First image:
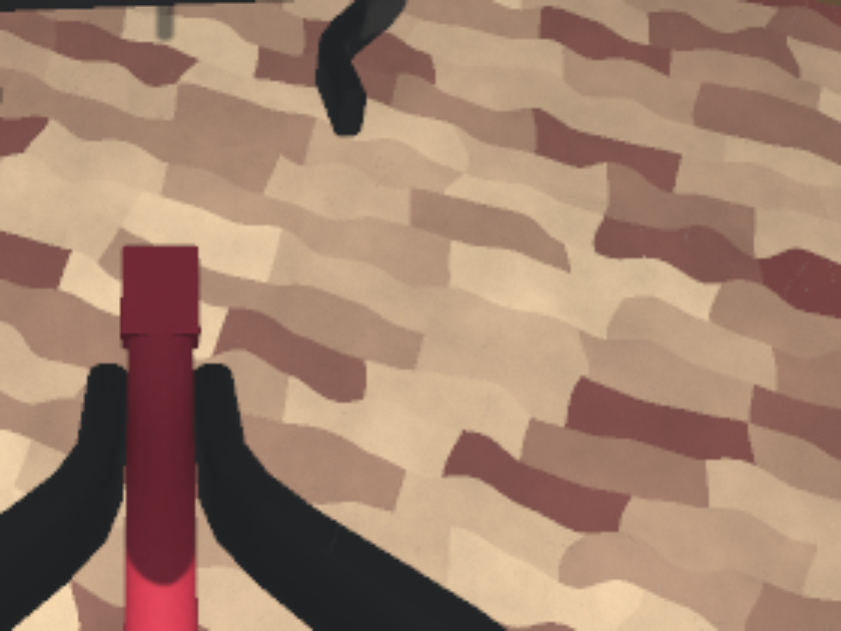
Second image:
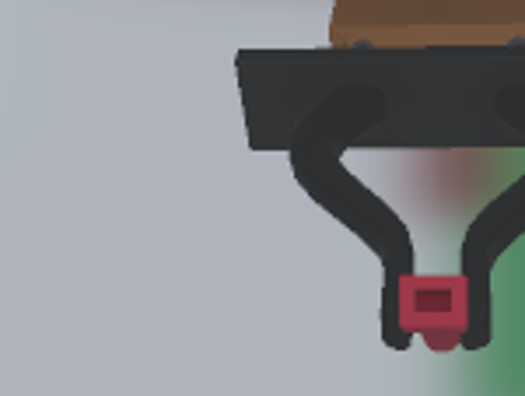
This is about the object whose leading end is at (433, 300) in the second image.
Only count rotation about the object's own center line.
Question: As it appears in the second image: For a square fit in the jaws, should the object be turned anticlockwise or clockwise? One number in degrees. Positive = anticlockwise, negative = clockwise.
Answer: 0
